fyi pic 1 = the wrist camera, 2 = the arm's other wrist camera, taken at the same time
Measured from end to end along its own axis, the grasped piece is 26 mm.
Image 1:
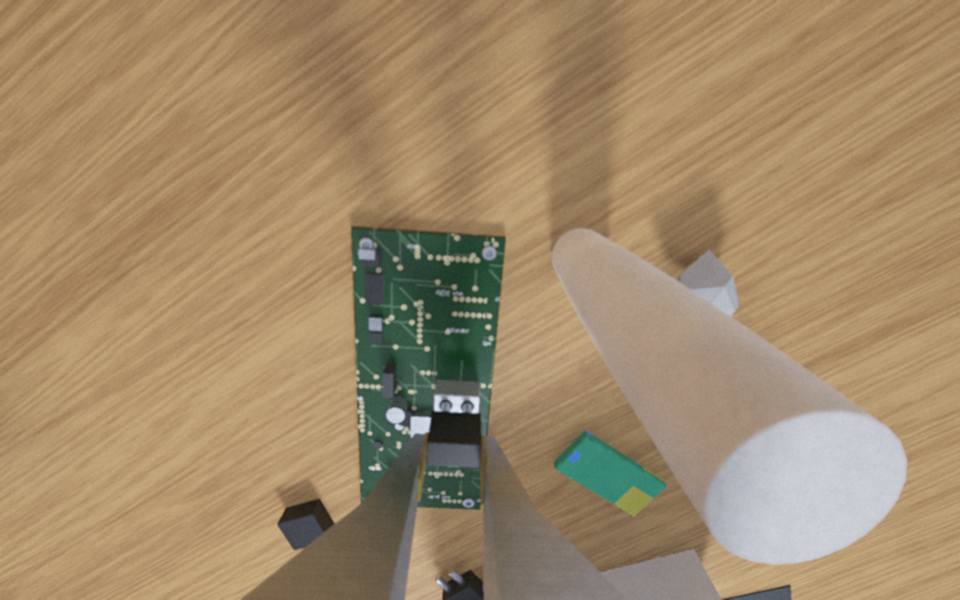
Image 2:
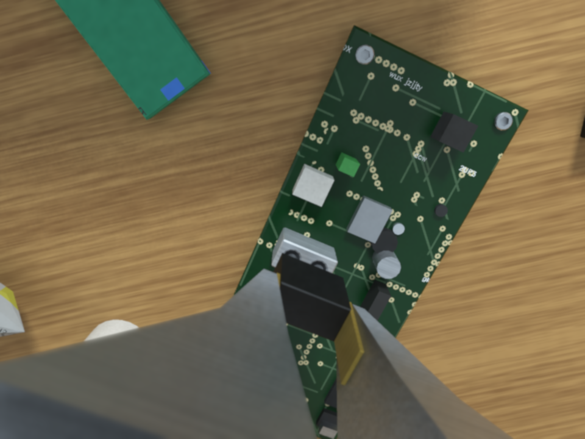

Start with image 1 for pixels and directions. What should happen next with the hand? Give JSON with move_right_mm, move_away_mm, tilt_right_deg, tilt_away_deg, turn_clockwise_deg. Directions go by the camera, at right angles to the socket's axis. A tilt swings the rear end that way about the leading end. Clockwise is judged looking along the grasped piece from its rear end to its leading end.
{"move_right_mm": -0.1, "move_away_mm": 0.0, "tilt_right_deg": 0, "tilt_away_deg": 0, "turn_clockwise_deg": 0}
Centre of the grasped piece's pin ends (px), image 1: (456, 406)
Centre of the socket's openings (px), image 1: (456, 406)
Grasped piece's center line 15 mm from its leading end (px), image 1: (455, 432)
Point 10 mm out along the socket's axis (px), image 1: (455, 422)
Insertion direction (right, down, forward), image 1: [-0.02, -0.35, 0.94]
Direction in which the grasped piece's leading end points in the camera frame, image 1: [-0.02, -0.34, 0.94]
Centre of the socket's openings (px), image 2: (304, 264)
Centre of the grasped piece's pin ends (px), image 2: (304, 264)
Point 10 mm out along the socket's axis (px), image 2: (305, 279)
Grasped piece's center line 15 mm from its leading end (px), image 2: (306, 289)
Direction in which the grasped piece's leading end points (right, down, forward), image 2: [-0.01, -0.31, 0.95]
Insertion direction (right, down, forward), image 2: [-0.01, -0.31, 0.95]
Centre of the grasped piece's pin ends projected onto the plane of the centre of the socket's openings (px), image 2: (304, 264)
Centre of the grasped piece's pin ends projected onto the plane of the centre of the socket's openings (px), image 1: (456, 405)
